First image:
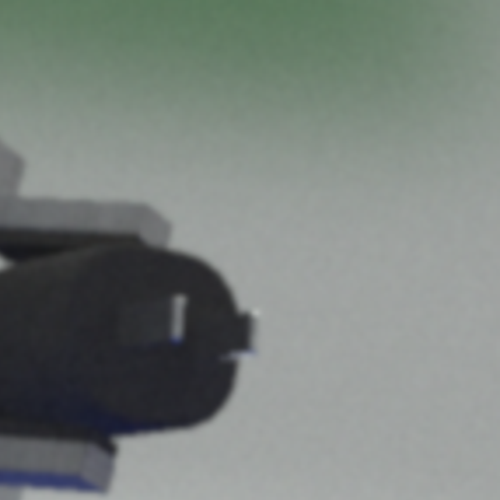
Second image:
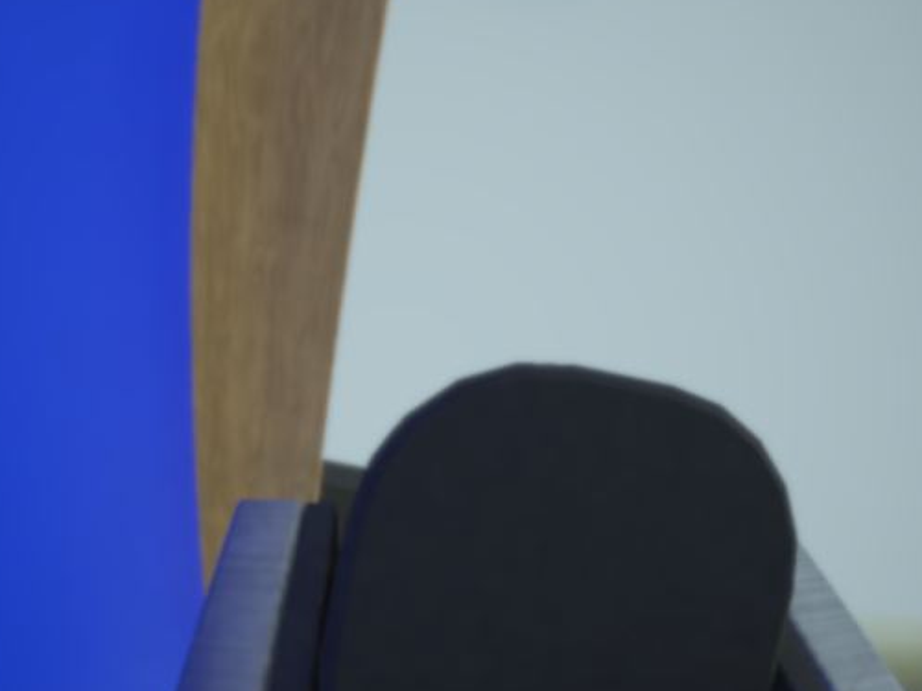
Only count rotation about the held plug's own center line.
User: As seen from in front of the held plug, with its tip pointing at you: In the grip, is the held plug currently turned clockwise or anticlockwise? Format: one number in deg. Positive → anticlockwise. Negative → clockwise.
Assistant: 11
